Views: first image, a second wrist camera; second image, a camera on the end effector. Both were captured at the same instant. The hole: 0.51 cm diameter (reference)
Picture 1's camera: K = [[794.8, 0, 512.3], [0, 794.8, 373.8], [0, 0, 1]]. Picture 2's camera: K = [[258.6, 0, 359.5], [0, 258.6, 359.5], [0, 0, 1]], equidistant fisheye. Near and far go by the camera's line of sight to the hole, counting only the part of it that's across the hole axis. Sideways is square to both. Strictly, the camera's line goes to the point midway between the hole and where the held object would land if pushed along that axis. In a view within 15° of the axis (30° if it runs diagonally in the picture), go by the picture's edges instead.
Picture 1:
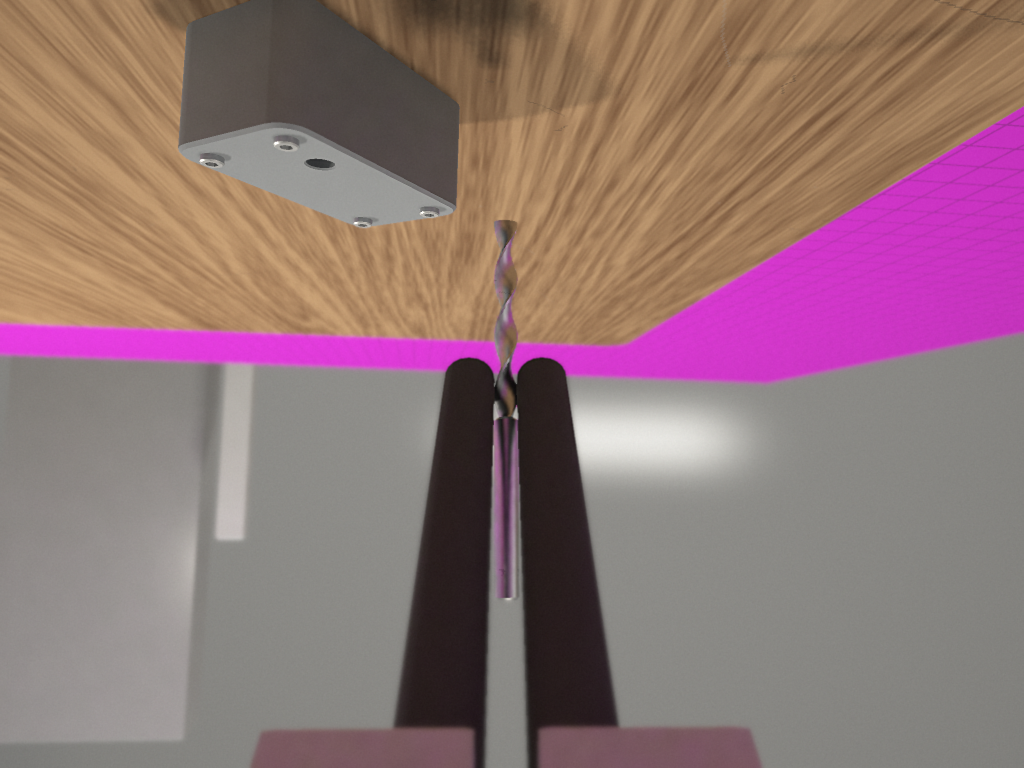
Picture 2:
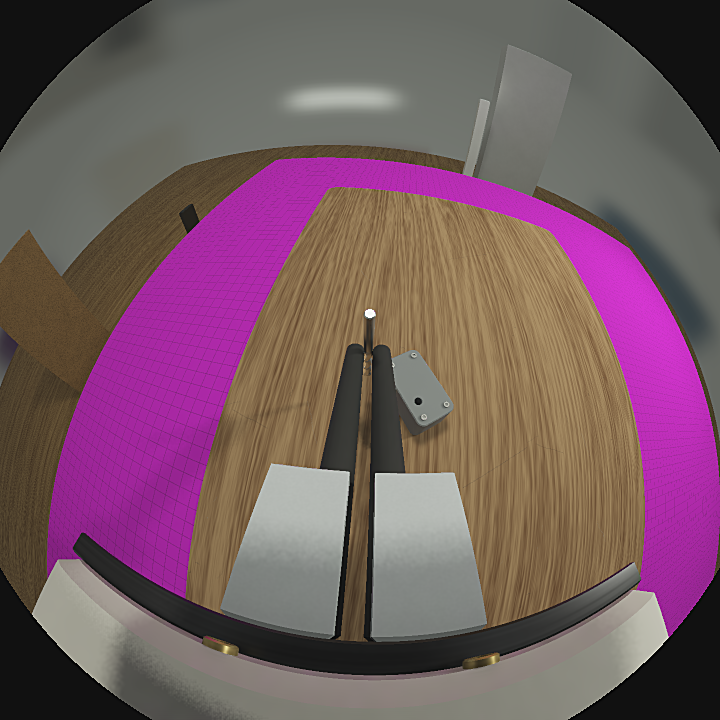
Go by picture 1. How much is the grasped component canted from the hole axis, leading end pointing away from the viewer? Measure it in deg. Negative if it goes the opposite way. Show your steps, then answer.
If it were straight, the grasped component would be seen about 73° from end-on
It's seen about 65° from end-on
Its rear end leans 73 - 65 = 8° toward the viewer, so its leading end points away from the viewer
=> 8
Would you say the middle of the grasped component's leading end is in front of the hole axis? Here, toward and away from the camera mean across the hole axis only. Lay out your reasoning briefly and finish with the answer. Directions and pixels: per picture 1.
Picture 1: leading end at [505, 222], hole at [320, 164]
Picture 2: leading end at [367, 374], hole at [418, 401]
Let g be the gap along the axis, d the offset away from picture 1's camera, and s the offset to the right in picture 1
s ≈ 35.1 mm
In picture 1 it looks 7.1 mm out along the axis: 0.94 g + 0.33 d - 0.04 s = 7.1
In picture 2 it looks -2.4 mm out along the axis: 0.43 g + 0.82 d - 0.37 s = -2.4
Solving: g = 5.5 mm, d = 10.0 mm
=> no
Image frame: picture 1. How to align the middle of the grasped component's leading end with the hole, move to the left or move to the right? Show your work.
Leading end at [505, 222], hole at [320, 164]
Gap along the axis ≈ 5.4 mm
Pushed straight in, it lands at [506, 195]
Its miss has a component of 186.7 px to the right
Scale that way ≈ 5.32 px/mm
Offset = 186.7 / 5.32 = 35.1 mm
=> left
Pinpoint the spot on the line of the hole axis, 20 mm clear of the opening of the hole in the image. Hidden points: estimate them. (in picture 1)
[314, 273]
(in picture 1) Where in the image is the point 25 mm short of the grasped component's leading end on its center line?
[506, 343]
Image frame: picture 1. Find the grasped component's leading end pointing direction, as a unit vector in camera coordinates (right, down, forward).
[0.00, -0.97, 0.25]
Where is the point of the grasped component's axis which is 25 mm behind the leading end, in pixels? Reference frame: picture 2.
[367, 359]
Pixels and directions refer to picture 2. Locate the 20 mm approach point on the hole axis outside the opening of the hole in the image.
[426, 388]
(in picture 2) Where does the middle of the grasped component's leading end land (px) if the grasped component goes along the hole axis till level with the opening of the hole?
[366, 378]
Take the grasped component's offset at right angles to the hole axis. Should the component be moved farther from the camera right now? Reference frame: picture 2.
No
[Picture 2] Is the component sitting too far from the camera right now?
Yes
